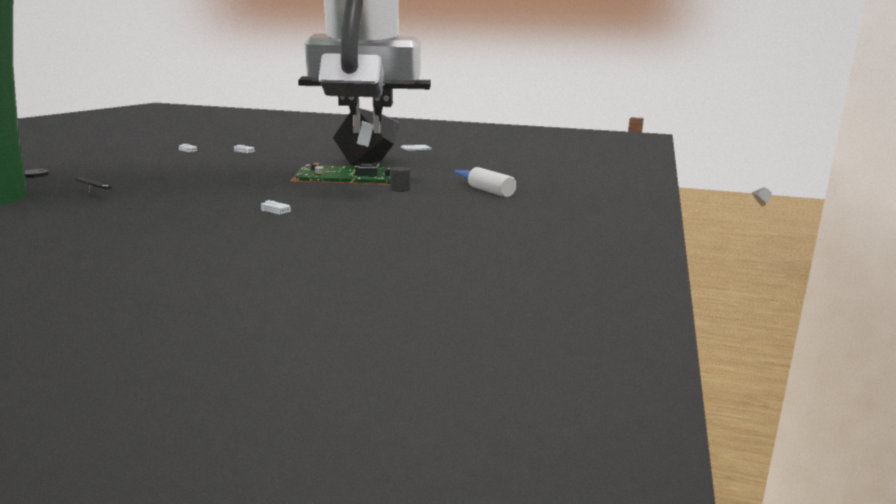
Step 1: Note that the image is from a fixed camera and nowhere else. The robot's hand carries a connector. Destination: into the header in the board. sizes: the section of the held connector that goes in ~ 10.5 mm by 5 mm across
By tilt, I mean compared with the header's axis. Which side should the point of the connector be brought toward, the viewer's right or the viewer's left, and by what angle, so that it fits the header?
The viewer's right, 16°

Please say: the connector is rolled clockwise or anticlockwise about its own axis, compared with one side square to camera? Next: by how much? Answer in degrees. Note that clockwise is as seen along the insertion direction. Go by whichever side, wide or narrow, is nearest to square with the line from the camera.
Hard to tell from this view: probably between 9° clockwise and 32° anticlockwise. A closer look or another angle would help.

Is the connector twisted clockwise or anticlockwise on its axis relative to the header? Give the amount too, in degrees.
Can't tell exactly from this view: somewhere between 1° clockwise and 41° anticlockwise. A closer look or another angle would help.

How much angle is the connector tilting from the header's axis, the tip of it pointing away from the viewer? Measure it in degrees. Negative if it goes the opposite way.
-4

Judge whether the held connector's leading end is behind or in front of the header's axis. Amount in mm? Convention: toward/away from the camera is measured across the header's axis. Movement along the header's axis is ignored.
Unclear from this view: probably between 7.0 mm in front and 8.0 mm behind. A closer look or another angle would help.

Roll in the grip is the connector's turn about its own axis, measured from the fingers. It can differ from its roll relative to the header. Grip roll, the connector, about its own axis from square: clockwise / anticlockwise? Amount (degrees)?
Can't tell exactly from this view: probably between 14° clockwise and 27° anticlockwise. I'd look again from closer, or from another side.

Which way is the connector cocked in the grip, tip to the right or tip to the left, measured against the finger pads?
Left
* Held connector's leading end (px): (362, 144)
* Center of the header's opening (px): (367, 164)
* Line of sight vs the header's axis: 75°
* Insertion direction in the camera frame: [-0.02, 0.92, 0.39]
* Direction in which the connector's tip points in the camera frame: [-0.29, 0.92, 0.28]
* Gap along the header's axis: 19.5 mm
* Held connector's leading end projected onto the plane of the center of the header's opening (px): (363, 165)
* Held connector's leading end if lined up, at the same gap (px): (366, 144)
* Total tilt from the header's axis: 17°
